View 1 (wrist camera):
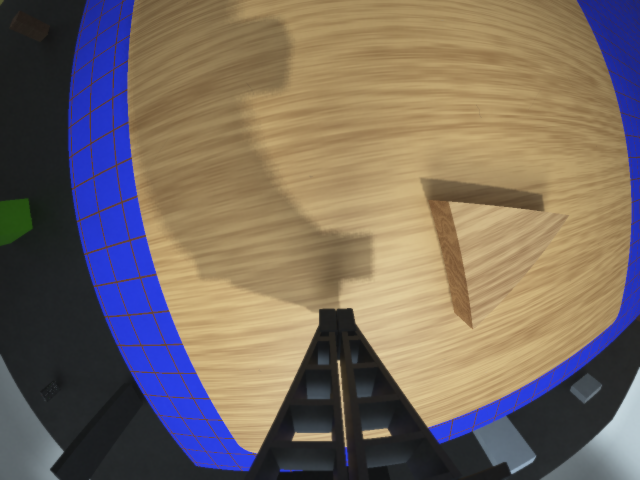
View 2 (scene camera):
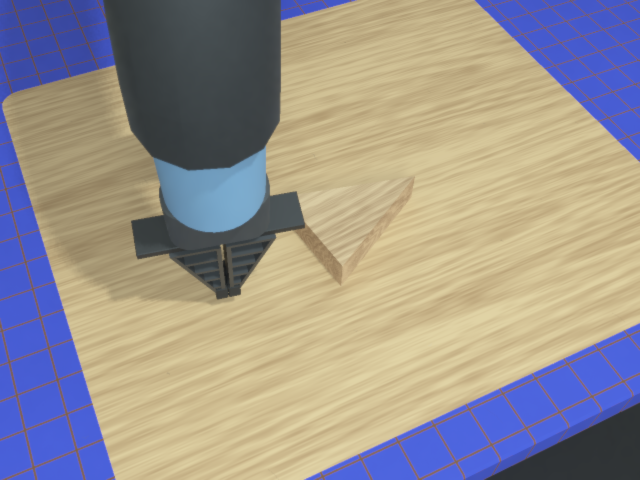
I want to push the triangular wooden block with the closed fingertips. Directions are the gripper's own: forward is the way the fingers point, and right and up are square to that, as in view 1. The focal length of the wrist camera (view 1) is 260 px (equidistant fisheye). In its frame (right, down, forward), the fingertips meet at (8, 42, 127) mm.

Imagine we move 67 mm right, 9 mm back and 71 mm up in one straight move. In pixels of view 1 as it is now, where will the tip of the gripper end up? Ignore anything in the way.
(496, 192)

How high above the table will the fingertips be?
44 mm

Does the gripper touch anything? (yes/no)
no

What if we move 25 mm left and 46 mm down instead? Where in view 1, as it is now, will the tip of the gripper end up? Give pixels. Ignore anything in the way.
(292, 378)

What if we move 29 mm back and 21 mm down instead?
(337, 394)

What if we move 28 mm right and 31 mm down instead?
(380, 360)

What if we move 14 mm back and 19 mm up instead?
(338, 311)
